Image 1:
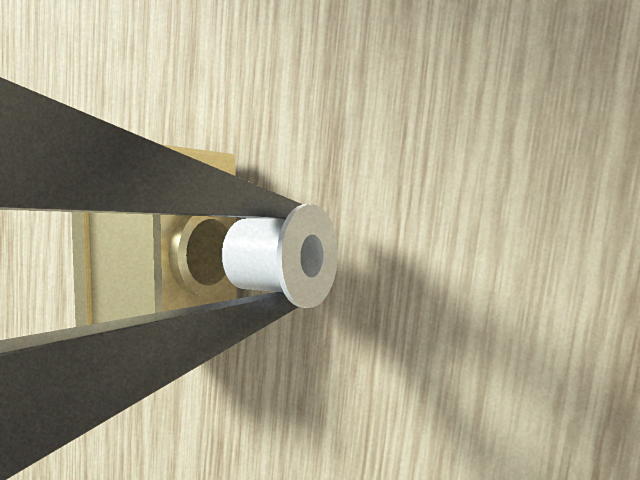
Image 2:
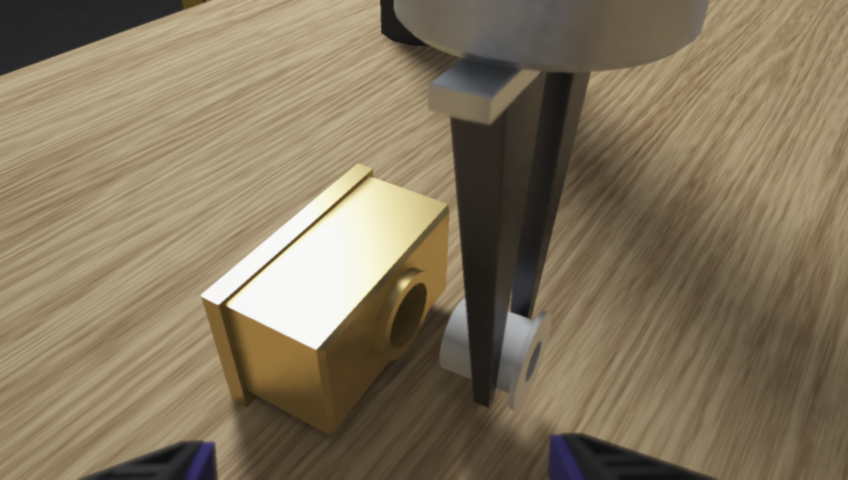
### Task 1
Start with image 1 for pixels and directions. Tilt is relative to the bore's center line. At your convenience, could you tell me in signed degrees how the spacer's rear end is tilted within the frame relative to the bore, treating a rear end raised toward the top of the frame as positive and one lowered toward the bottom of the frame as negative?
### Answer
+2°
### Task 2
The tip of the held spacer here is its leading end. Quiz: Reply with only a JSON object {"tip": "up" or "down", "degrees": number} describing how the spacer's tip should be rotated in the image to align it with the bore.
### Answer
{"tip": "up", "degrees": 2}
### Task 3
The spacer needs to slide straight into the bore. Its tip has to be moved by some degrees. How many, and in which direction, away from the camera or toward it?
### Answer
2 degrees, toward the camera.
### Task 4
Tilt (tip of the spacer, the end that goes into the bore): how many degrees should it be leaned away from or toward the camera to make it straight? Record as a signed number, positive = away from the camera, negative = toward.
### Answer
-2°
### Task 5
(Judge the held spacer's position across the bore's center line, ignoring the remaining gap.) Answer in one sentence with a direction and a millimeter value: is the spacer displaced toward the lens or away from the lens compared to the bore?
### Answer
It is displaced 1 mm toward the lens.
